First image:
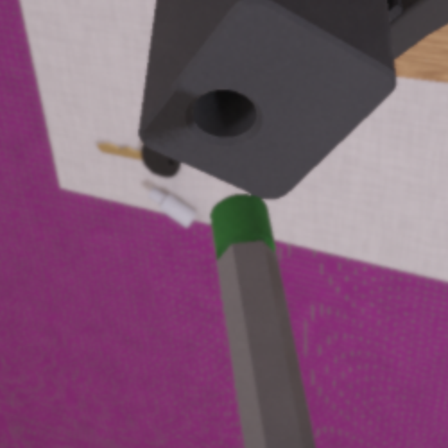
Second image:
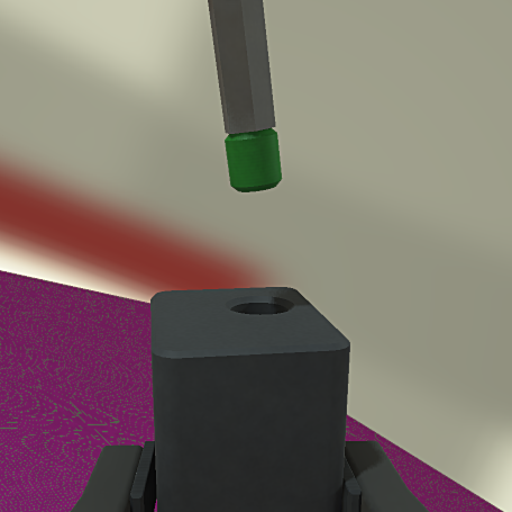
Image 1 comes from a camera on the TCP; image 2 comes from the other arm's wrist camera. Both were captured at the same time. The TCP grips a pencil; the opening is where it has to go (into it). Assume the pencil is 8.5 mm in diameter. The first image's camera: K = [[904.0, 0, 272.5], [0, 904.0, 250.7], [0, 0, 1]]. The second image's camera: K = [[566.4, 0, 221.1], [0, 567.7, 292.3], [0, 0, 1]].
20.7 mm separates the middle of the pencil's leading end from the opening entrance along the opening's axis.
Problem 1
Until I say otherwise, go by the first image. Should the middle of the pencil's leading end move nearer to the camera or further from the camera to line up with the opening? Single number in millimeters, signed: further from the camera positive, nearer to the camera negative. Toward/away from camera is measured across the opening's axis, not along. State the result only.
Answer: 2.1

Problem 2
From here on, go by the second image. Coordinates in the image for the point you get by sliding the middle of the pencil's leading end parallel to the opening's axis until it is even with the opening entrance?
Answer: (255, 310)

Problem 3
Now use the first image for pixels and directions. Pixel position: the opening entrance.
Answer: (224, 118)

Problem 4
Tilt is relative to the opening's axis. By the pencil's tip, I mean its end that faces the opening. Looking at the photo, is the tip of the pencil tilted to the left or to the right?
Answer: To the left.

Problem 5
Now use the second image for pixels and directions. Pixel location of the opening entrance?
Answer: (259, 304)

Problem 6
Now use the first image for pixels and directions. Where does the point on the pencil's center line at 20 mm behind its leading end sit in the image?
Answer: (258, 324)

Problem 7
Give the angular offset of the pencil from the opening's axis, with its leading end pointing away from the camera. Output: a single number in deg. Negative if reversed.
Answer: -1

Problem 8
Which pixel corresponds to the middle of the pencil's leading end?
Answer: (238, 208)

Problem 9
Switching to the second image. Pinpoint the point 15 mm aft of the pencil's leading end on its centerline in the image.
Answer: (245, 91)

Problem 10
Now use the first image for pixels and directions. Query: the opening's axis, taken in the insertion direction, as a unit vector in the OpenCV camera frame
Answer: [0.00, -0.78, 0.62]

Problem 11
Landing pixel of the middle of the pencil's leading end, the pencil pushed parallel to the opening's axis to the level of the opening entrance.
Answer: (241, 109)

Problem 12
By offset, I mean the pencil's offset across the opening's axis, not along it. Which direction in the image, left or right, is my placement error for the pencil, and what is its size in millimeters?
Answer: Right, 2.7 mm

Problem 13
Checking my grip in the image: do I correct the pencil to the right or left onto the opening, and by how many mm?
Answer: Left, 2.7 mm

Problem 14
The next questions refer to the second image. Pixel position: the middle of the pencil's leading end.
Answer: (256, 187)

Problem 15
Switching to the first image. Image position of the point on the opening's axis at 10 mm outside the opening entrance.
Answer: (221, 163)

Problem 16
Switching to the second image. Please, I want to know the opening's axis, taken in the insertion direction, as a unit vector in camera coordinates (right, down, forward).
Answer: [0.01, 0.97, 0.25]

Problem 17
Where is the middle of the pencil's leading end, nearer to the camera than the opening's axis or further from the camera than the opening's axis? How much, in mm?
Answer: Nearer, 3.4 mm

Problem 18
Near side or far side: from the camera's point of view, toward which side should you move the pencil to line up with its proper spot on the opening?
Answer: Far side
